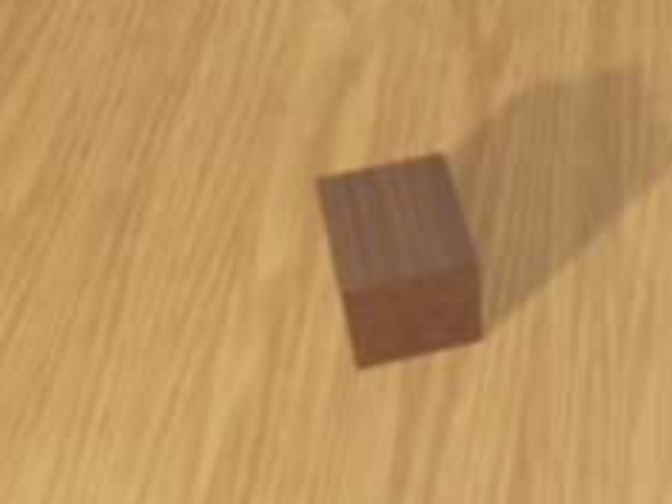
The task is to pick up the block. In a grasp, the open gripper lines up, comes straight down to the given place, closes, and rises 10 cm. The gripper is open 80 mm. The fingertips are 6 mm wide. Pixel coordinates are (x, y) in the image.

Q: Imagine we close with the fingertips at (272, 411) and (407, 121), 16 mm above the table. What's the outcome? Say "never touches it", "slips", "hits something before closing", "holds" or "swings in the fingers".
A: slips
